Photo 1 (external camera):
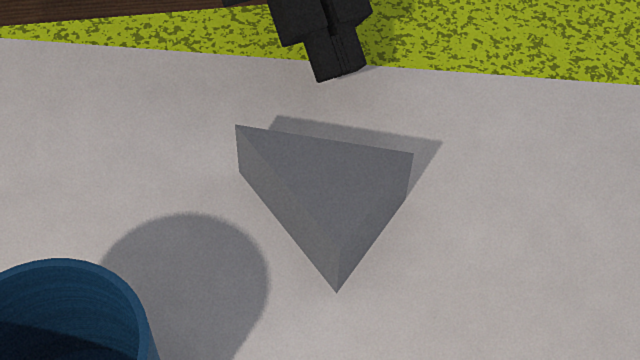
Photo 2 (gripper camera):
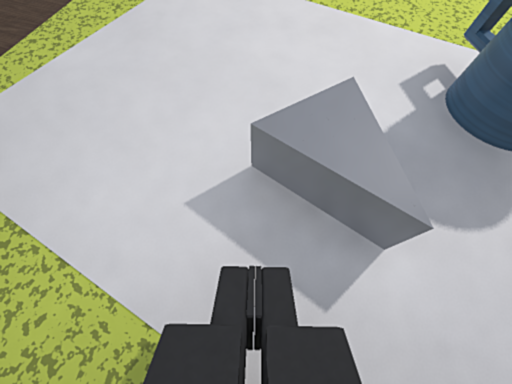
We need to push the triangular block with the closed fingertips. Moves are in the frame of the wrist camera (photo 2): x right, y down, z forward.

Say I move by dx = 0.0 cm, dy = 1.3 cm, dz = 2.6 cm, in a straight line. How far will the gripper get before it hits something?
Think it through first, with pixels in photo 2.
Path of the gripper's tip: [254, 281] to [254, 287]
Height above the table: 2.9 cm to 0.0 cm
After 2.3 cm, a finger hits the table at [250, 299].
Answer: About 2.3 cm
